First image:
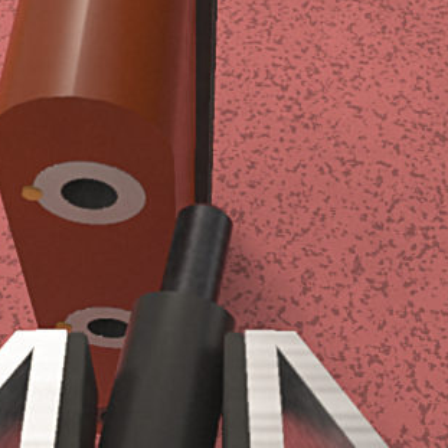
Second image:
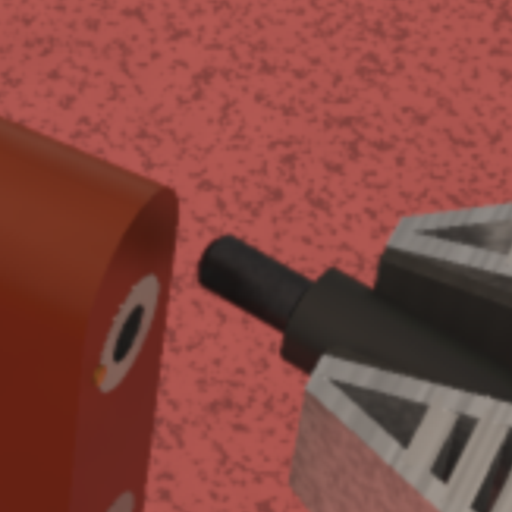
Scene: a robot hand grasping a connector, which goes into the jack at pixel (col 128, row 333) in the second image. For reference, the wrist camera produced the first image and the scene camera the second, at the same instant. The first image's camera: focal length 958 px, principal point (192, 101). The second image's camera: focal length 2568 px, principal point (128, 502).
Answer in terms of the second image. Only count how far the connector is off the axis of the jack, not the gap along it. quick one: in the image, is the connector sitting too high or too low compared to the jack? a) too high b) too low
a
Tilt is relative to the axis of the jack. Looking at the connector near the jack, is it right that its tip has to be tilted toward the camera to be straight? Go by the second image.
Yes
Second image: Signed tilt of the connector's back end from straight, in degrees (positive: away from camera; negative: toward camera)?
-5°
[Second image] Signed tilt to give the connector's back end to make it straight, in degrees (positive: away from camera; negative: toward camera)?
+5°
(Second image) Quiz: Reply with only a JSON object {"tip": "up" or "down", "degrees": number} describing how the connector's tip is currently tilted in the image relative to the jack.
{"tip": "up", "degrees": 6}
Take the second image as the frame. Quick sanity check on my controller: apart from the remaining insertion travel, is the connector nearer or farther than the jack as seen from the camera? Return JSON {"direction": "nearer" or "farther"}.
{"direction": "farther"}
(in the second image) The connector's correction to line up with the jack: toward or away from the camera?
Toward
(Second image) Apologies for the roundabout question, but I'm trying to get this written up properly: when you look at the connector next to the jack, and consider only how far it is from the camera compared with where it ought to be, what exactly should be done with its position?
Move it closer to the camera
